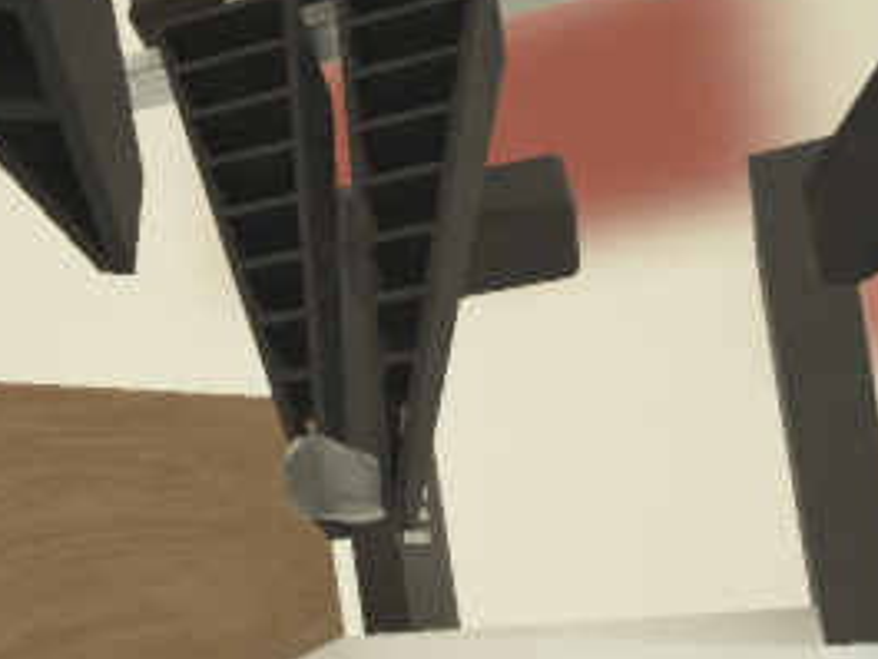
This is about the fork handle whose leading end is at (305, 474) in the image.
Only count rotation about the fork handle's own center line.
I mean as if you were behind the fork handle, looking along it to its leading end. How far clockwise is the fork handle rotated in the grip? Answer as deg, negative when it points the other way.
-6
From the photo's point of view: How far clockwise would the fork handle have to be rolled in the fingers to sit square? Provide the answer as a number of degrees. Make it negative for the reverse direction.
-6
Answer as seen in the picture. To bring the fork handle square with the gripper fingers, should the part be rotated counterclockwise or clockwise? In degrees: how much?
6 degrees counterclockwise
